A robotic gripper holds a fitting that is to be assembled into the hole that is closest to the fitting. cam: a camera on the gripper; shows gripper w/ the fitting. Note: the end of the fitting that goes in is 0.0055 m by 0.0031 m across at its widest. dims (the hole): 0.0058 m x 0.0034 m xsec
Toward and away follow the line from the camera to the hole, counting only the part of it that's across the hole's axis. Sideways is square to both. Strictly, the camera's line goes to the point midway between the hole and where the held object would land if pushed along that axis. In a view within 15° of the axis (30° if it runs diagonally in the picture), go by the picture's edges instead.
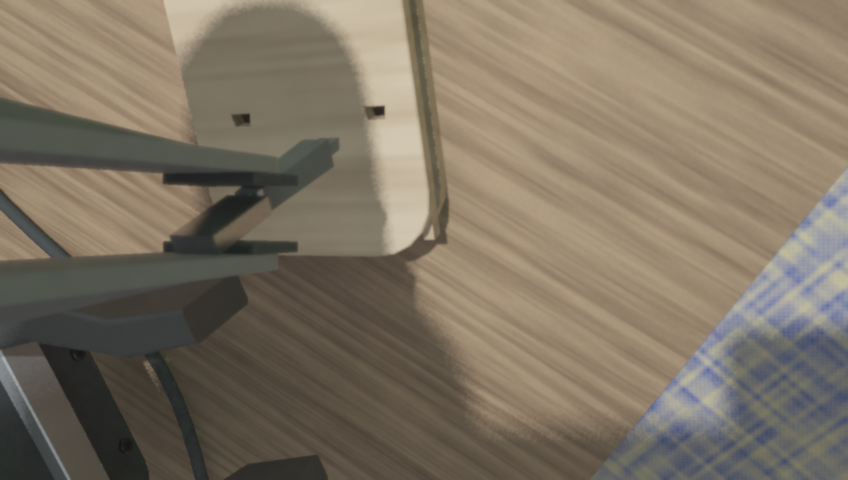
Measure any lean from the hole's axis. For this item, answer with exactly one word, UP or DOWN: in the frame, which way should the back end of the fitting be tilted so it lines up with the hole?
UP

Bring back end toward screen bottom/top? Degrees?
Toward screen top, 3°

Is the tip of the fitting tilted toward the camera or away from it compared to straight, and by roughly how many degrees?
Toward the camera, 4°

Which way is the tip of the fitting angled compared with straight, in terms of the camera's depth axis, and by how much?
Toward the camera, 4°

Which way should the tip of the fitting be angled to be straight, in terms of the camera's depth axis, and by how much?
Away from the camera, 4°

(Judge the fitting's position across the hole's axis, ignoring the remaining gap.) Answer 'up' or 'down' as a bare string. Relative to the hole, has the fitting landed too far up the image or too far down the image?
down

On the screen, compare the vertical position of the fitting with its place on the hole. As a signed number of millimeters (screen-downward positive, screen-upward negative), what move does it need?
-0.6 mm

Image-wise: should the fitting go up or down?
Up

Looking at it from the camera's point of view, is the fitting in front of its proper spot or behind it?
behind
